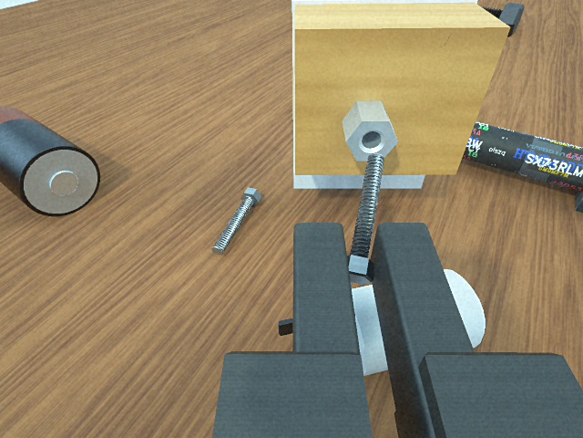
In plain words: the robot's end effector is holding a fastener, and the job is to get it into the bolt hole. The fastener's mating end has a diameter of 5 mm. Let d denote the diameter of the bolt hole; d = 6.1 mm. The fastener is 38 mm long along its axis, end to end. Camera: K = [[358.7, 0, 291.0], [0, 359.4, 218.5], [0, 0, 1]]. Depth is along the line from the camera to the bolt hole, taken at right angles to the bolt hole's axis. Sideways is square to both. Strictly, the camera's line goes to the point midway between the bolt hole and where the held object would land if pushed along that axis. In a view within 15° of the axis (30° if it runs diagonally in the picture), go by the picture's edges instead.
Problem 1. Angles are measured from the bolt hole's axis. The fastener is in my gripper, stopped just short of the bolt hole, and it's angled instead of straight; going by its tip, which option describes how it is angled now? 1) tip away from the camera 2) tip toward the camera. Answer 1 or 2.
2
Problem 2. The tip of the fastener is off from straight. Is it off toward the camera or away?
toward
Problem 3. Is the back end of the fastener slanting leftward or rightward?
It slants leftward.
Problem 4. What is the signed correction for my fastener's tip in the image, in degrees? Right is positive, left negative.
-20.6°
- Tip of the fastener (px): [376, 157]
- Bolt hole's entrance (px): [372, 141]
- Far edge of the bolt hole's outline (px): [374, 149]
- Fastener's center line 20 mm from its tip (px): [365, 217]
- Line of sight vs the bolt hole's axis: 33.1°
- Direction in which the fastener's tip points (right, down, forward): [0.24, -0.88, 0.40]
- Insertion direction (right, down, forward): [0.01, -0.69, 0.73]
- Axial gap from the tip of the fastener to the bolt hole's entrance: 8.2 mm
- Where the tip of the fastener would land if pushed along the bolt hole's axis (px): [372, 142]
